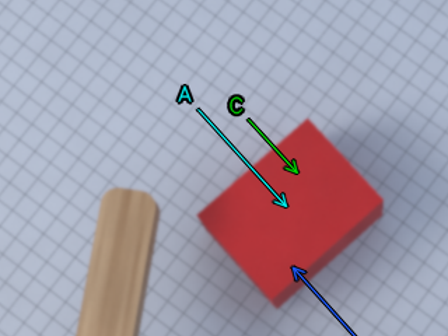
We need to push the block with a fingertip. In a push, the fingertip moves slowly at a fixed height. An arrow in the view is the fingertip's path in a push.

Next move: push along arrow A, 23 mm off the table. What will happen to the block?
It slides along with almost no turn.
